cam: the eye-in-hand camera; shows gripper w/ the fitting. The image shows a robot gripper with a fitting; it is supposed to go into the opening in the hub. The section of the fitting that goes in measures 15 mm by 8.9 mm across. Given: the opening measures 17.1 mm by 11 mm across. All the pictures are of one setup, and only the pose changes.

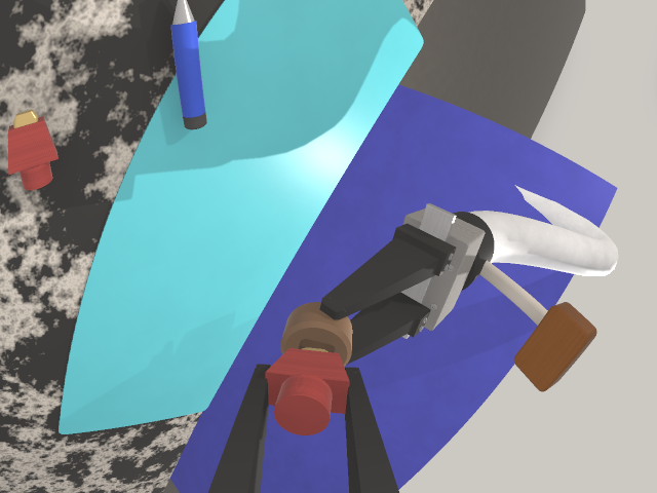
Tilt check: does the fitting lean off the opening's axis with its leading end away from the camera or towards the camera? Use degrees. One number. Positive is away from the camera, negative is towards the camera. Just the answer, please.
8.4
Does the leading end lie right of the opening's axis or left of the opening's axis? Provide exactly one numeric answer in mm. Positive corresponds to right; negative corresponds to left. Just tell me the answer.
-0.5
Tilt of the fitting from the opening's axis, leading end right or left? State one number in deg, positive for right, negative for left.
1.6

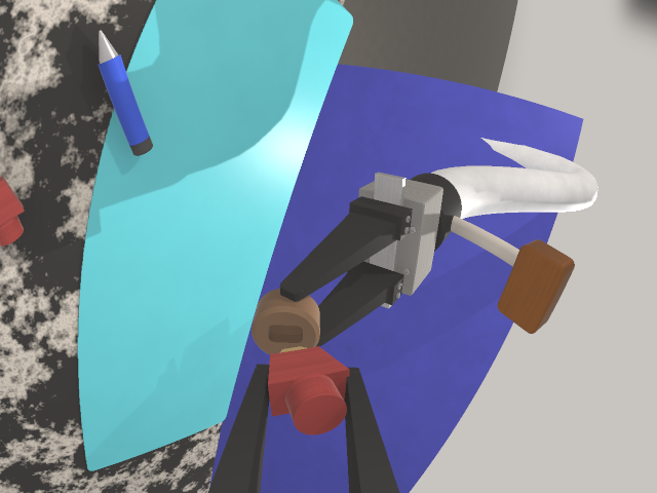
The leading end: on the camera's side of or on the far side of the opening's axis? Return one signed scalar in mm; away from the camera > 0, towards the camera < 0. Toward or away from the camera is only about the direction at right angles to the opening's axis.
0.8
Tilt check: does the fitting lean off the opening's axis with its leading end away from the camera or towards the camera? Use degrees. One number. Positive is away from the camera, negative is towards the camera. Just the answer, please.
10.6
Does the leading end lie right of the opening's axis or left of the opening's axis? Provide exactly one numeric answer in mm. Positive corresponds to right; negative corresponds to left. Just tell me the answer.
4.1
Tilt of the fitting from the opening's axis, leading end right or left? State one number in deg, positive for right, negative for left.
-16.0

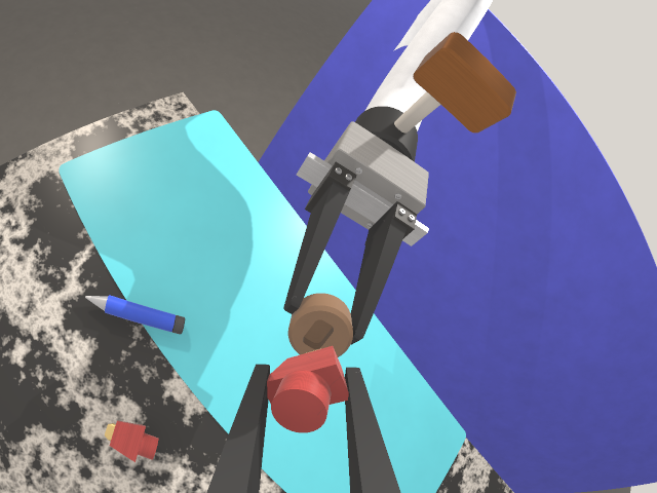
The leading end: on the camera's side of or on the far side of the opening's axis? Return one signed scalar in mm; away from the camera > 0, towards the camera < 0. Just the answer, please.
-0.1
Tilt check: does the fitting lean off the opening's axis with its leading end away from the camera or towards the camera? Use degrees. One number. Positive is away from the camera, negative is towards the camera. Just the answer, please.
4.2
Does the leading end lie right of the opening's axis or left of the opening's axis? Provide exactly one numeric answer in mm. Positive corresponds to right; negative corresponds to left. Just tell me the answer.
-0.2
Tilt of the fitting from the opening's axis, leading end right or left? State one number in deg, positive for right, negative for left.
6.7

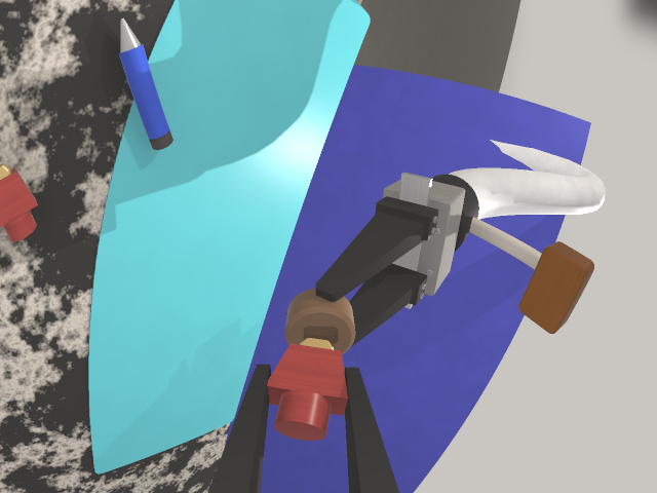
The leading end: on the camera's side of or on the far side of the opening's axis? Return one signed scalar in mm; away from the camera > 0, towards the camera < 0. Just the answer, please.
-3.0
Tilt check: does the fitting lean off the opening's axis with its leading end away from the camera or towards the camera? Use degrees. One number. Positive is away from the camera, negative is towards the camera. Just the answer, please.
-13.5
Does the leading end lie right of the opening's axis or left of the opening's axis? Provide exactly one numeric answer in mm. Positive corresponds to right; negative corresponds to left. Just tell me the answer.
-1.4
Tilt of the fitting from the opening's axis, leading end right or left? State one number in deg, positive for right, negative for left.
9.2

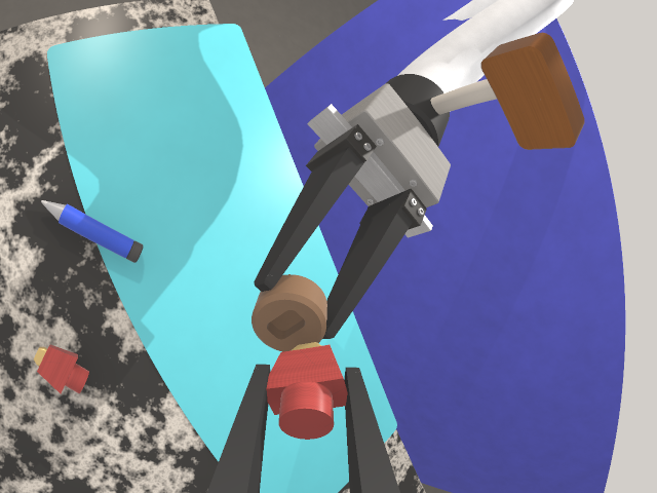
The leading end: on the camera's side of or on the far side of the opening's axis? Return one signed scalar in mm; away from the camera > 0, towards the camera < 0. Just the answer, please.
10.4
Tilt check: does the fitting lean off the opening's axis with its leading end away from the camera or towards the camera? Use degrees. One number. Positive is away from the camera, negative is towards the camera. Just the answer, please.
-0.1
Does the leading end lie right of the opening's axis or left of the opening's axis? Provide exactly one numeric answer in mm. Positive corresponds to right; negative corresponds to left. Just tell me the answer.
11.6
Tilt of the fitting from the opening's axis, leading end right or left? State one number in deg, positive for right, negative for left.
-2.6

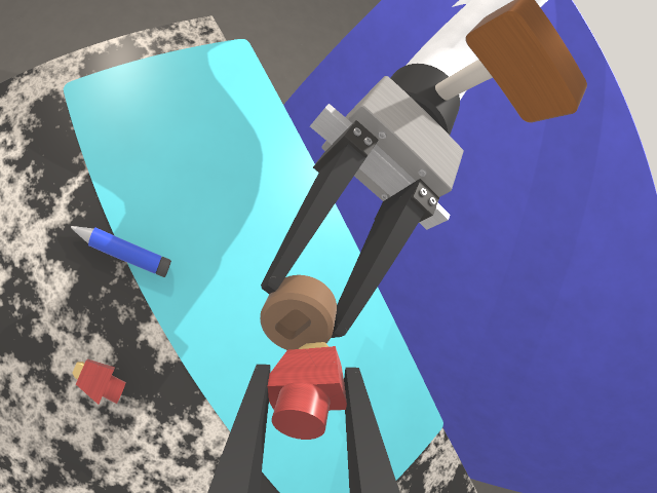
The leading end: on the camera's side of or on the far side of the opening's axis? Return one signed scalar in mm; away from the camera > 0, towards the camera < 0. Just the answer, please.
7.5
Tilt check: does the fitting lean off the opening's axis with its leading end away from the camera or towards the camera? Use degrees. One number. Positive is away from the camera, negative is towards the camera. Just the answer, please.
-3.0
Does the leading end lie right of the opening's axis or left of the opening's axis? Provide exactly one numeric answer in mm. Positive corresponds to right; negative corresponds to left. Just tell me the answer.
13.1
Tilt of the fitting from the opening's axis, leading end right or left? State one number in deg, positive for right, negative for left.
0.2

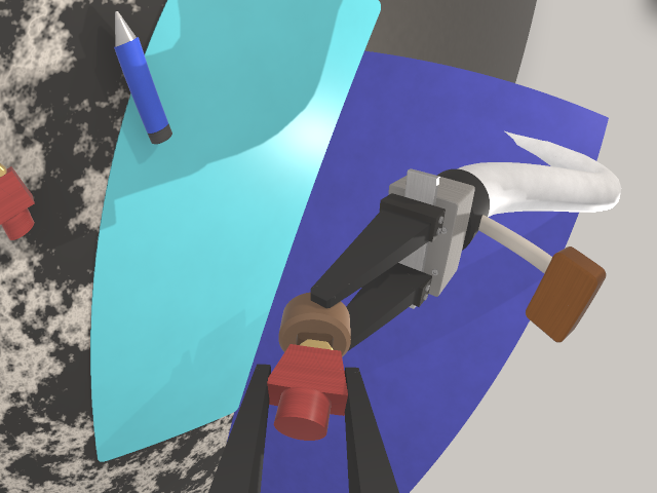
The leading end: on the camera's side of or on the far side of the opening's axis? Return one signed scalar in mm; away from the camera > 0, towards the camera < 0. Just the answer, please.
-1.4
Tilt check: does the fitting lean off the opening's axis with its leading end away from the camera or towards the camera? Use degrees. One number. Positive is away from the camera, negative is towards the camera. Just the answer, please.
-6.6
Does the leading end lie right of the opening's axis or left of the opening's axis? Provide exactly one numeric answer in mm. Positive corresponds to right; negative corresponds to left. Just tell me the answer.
1.3
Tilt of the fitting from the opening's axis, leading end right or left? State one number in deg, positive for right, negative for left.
5.8
